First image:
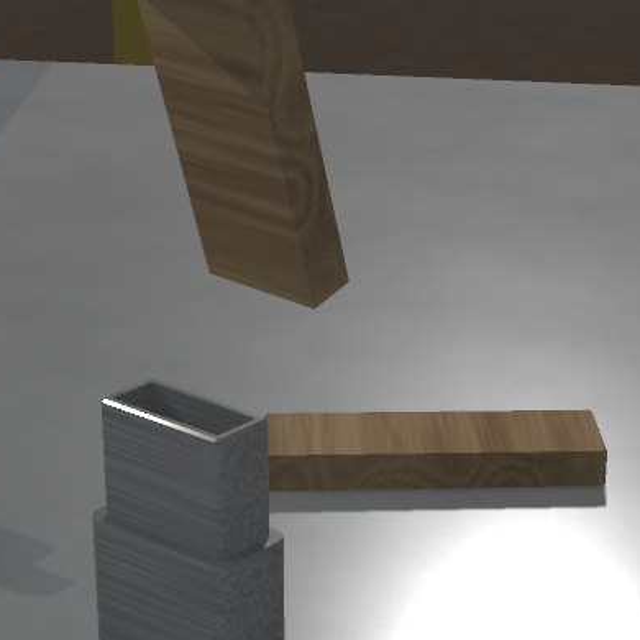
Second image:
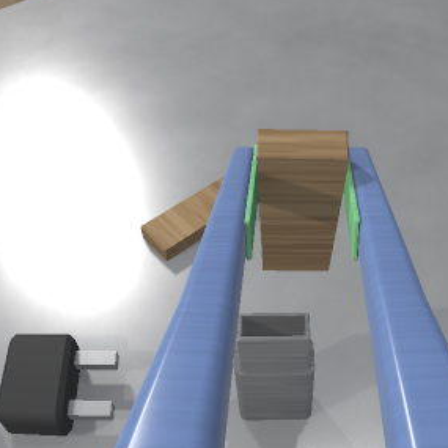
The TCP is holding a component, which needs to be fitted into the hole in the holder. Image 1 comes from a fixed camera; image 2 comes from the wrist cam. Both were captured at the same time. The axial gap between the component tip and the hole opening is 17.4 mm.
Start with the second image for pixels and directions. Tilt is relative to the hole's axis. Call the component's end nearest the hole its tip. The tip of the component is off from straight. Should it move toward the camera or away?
toward
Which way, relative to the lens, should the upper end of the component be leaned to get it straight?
Away from the lens
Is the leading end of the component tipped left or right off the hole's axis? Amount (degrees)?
0.5° left
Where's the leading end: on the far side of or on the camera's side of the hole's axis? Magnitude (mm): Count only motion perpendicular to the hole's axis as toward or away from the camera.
12.2 mm to the far side
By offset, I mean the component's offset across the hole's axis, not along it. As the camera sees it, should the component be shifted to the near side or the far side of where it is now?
the near side
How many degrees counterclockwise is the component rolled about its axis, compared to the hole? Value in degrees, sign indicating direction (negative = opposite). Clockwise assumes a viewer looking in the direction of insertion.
-1.7
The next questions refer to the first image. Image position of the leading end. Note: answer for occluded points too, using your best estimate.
(279, 279)
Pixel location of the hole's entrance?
(183, 408)
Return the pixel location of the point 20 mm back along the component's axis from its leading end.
(249, 154)
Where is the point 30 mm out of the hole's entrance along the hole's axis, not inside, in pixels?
(177, 201)
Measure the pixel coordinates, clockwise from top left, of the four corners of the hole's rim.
(112, 397), (151, 382), (256, 418), (217, 435)
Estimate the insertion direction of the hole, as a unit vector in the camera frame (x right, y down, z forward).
[-0.05, 0.90, 0.43]
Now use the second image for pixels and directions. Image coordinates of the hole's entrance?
(273, 325)
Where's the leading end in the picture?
(295, 260)
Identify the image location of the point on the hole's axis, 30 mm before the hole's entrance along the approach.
(271, 265)
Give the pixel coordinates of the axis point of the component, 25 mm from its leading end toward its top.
(298, 223)
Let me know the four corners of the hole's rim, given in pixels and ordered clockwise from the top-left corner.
(241, 316), (305, 315), (306, 335), (240, 336)
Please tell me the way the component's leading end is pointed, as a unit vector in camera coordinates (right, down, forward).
[-0.02, 0.55, 0.84]
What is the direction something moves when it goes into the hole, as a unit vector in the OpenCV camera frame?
[-0.01, 0.77, 0.64]
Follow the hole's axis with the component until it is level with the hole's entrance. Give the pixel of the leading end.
(295, 294)
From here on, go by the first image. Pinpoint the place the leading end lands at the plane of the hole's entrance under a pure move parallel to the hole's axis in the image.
(280, 395)
